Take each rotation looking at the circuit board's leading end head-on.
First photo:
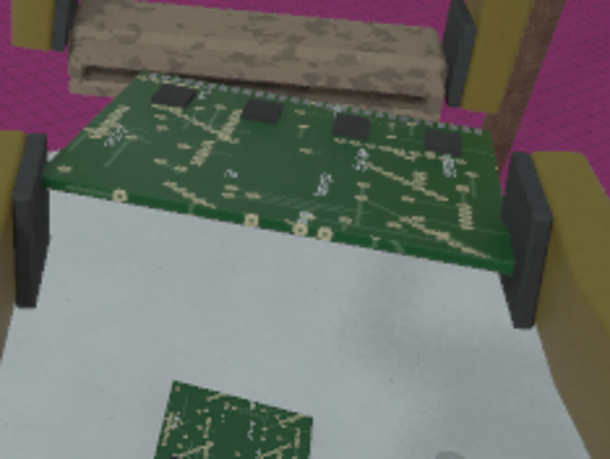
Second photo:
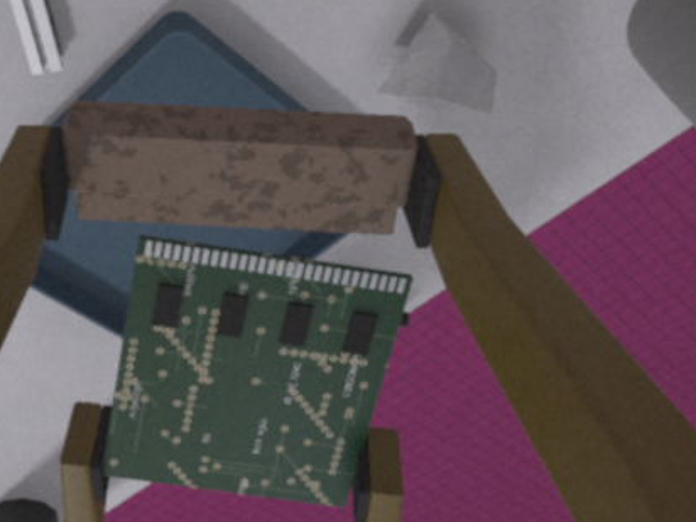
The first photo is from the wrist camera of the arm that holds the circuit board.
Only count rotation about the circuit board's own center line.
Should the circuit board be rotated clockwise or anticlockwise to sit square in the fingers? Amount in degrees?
6° clockwise
